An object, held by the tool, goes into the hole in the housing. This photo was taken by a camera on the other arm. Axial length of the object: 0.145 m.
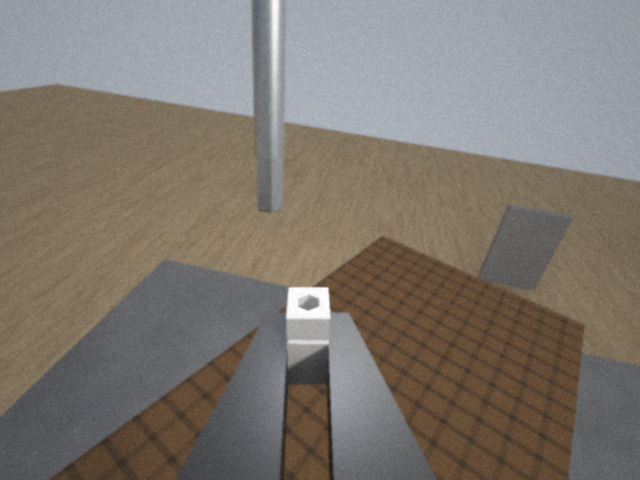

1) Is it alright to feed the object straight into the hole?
No. Tilt the object's rear end 2° left and 4° closer to the camera, pivoting on its tip. Twist it 14° clockwise, as seen from its rear end. Move the object 0.0077 m right and 0.0043 m farther from the camera. Then guide it straight in.
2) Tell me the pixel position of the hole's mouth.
(308, 301)
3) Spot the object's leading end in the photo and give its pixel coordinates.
(269, 208)
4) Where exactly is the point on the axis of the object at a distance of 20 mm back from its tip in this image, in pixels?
(269, 93)
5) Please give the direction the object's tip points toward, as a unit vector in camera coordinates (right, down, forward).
[-0.05, 0.90, 0.43]
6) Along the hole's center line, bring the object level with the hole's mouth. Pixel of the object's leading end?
(274, 314)
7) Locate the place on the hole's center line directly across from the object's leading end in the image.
(309, 198)
